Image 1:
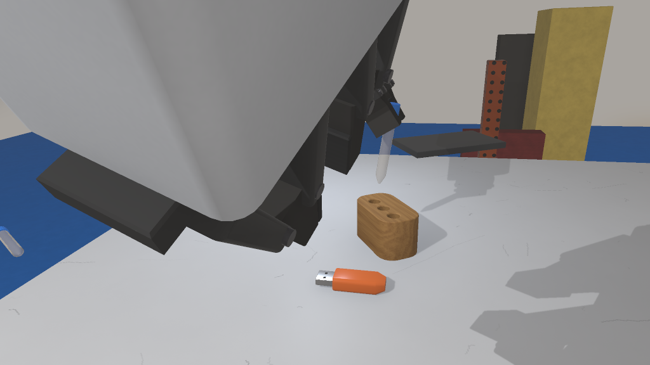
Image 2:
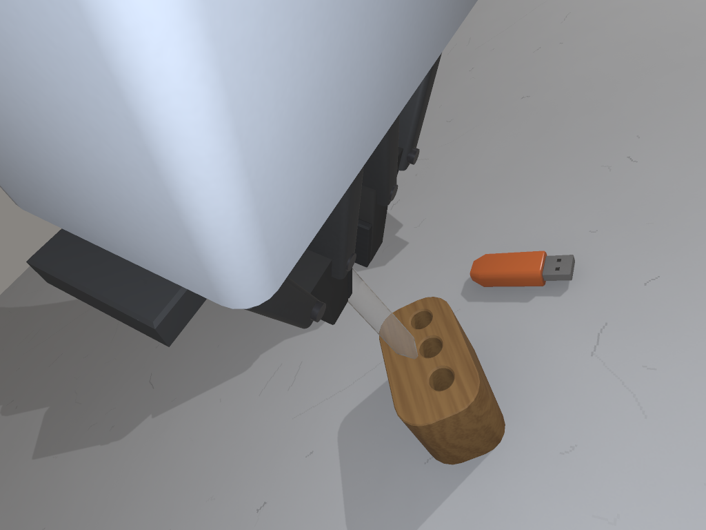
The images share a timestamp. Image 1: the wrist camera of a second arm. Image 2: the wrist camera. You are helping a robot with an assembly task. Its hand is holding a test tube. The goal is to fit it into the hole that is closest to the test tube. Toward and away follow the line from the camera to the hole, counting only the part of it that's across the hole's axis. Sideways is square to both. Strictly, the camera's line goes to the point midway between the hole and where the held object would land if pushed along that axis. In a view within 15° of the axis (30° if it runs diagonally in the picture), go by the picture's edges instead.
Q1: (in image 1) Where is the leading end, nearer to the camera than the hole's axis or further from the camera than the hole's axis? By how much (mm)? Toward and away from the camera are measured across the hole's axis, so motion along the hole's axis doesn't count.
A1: Further, 0.7 mm

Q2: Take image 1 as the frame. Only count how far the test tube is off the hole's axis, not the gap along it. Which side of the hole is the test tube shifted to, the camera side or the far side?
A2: The far side, 0.7 mm.

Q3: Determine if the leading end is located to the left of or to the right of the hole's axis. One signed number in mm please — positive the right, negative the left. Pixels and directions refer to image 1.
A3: 3.3

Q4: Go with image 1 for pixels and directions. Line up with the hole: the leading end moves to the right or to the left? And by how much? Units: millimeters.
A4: Left, 3.3 mm

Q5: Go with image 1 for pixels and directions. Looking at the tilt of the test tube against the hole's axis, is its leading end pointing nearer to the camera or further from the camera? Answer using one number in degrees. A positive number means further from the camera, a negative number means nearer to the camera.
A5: 1.2

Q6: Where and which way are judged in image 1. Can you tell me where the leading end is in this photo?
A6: [379, 183]

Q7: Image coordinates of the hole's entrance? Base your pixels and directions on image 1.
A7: [374, 201]

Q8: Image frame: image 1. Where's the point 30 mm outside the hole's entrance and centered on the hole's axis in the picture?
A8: [375, 166]

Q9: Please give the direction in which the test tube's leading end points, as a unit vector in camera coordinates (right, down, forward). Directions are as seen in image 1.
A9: [-0.12, 0.92, 0.38]

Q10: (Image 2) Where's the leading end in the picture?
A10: [415, 356]

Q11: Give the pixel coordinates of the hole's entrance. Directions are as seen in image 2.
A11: [440, 378]

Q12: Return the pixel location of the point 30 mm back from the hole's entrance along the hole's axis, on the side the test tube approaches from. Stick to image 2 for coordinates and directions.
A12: [407, 330]

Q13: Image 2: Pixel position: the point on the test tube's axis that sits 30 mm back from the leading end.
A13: [366, 303]

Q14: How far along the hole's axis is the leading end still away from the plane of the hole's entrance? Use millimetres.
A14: 15.4 mm

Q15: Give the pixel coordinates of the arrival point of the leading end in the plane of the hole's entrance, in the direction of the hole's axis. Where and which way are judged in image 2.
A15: [431, 379]

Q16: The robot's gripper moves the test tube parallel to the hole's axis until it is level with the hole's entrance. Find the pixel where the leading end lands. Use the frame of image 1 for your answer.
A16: [378, 200]

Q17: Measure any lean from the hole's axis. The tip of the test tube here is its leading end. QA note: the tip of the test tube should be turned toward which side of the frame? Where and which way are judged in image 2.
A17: Left

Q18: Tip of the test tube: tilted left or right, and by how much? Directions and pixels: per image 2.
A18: Right by 5.8°
